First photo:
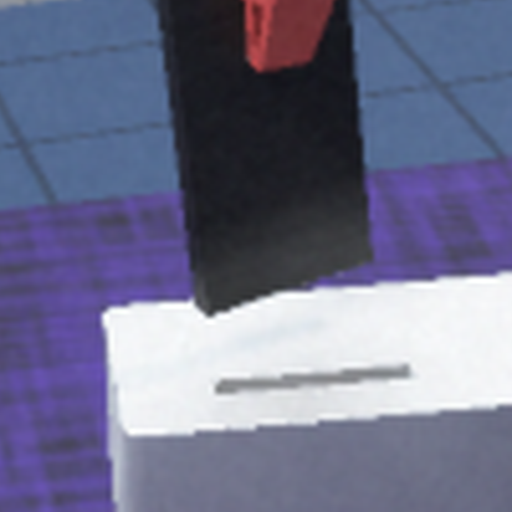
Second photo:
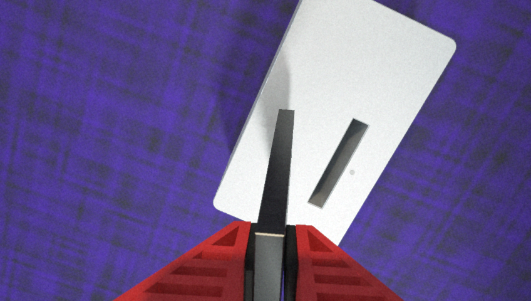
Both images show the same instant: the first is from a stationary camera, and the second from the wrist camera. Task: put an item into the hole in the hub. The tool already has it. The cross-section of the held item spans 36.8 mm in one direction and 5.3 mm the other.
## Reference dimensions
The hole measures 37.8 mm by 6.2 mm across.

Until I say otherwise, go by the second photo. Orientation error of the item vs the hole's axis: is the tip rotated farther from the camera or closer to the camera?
Closer

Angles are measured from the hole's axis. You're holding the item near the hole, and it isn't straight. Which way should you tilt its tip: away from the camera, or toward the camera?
away

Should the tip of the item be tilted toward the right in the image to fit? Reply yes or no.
no

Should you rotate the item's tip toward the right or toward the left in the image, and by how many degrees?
Toward the left, 3°

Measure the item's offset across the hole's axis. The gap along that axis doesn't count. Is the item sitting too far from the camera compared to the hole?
No

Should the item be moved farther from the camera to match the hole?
Yes

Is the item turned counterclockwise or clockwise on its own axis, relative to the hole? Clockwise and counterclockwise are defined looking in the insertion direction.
Counterclockwise

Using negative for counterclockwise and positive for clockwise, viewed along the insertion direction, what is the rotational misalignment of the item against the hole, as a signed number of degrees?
-22°
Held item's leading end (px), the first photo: (285, 285)
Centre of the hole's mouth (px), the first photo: (313, 377)
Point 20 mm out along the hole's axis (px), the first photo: (311, 282)
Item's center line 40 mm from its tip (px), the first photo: (264, 93)
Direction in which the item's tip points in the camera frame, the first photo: [0.13, 0.83, 0.54]
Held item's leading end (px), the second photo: (284, 158)
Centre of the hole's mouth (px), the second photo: (337, 165)
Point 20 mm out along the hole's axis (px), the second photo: (343, 188)
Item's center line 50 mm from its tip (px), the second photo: (273, 247)
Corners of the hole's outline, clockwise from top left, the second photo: (353, 118), (368, 125), (322, 208), (307, 202)
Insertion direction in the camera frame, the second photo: [0.06, -0.35, 0.94]
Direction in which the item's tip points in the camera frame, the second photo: [0.09, -0.41, 0.91]
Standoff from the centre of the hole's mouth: 10 mm
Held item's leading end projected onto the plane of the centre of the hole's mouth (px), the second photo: (284, 149)
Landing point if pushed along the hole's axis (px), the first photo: (286, 330)

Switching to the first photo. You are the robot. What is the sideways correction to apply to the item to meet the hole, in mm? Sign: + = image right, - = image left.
+5 mm

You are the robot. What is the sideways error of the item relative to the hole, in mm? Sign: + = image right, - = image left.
-5 mm

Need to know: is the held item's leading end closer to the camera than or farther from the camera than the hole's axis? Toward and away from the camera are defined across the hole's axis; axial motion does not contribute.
Farther

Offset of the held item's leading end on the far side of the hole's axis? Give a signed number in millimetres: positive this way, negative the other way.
+20
